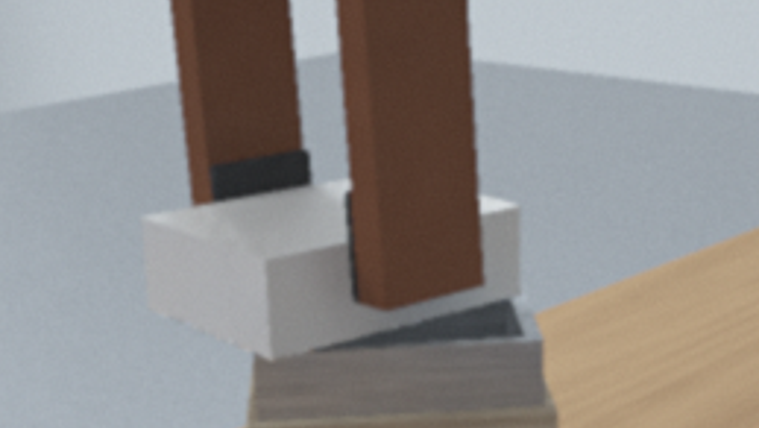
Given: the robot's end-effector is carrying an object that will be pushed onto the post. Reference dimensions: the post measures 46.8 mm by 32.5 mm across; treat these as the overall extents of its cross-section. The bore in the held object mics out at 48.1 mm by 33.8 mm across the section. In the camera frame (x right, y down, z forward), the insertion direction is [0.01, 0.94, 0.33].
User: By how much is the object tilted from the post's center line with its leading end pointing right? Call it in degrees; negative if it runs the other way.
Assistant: -1
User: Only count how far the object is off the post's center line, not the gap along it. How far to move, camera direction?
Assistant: 5 mm toward the camera.
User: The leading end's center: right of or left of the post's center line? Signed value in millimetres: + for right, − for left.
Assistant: -10
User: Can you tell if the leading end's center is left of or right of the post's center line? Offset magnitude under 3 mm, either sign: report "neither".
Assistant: Left
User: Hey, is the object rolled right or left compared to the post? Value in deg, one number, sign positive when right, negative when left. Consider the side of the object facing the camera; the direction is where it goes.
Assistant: 35
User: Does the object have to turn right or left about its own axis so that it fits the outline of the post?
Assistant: Left
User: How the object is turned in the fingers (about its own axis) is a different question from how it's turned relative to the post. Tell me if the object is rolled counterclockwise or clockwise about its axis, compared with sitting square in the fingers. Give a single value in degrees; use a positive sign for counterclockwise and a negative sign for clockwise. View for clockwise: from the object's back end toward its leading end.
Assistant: 0
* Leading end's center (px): x=336, y=302
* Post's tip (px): x=395, y=316
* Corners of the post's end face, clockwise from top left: x=260, y=295, x=521, y=283, x=543, y=340, x=252, y=354
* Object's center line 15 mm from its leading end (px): x=332, y=217
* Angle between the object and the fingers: 3°
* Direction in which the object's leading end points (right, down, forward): [0.01, 0.95, 0.32]
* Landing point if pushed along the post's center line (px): x=337, y=310
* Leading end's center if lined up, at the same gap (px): x=395, y=309
